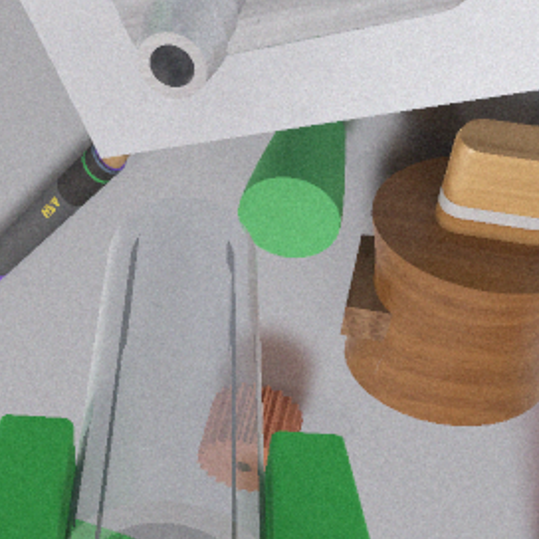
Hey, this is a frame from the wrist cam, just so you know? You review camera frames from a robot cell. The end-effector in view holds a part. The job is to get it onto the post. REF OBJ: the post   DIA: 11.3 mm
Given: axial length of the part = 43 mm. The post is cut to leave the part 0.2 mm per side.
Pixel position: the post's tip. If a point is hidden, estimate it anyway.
[172, 66]
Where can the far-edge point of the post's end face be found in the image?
[162, 95]
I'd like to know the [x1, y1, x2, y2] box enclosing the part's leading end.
[108, 195, 257, 323]
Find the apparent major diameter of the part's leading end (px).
149 px
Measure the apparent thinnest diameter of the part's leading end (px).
127 px
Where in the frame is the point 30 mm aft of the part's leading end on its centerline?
[171, 454]
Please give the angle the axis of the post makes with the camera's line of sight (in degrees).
38 degrees
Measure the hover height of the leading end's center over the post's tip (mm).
26 mm
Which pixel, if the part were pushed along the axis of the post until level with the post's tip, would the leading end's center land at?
[234, 112]
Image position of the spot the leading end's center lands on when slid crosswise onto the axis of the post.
[111, 216]
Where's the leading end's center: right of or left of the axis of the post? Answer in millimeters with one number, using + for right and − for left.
9
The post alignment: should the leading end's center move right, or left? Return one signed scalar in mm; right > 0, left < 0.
-9
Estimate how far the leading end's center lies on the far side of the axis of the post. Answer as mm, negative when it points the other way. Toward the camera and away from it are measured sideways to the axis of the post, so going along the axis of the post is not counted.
3
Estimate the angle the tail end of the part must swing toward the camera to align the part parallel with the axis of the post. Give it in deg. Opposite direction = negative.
-16
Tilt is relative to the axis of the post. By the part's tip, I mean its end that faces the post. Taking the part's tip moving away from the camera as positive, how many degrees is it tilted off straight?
16°
